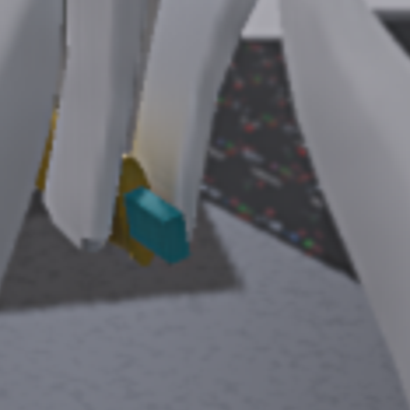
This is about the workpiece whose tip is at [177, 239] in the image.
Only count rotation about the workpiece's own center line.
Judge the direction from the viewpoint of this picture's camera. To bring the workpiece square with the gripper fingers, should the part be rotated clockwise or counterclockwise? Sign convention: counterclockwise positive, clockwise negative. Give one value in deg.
-22
